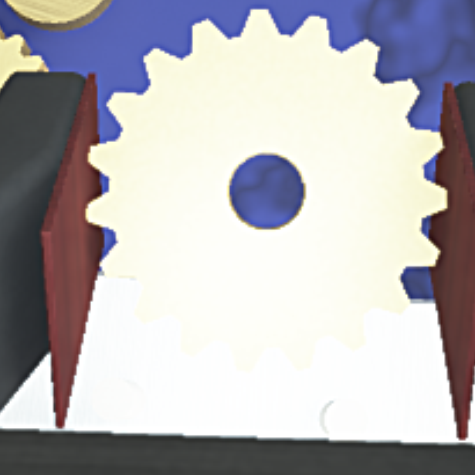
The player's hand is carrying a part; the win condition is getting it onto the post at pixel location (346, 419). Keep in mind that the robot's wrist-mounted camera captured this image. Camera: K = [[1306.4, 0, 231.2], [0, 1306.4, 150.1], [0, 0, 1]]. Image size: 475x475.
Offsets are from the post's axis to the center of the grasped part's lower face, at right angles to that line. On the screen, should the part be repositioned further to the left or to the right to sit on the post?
It should be repositioned further to the right.

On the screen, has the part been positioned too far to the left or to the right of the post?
It has been positioned too far to the left.

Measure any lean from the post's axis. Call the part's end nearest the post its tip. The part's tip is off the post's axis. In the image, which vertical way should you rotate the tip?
Down

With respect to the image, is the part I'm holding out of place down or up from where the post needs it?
up

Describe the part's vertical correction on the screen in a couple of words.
Move it down
